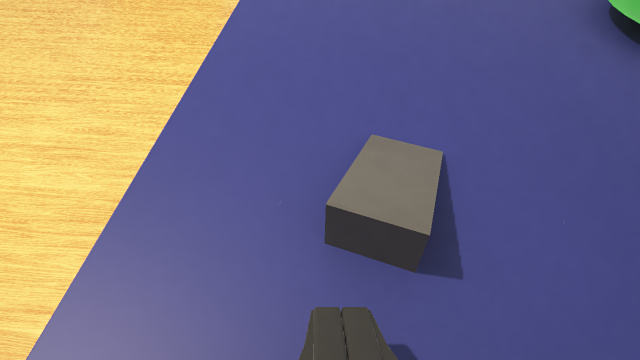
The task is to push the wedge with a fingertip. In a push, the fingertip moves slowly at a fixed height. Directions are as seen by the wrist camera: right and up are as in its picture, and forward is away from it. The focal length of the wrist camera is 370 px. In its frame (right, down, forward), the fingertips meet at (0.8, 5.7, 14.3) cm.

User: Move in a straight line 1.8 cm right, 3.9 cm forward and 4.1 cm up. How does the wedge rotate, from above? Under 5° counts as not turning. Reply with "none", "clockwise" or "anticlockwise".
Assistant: none

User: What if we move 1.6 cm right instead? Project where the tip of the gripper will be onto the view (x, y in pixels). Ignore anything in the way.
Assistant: (381, 329)

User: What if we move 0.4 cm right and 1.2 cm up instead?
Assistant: (352, 297)
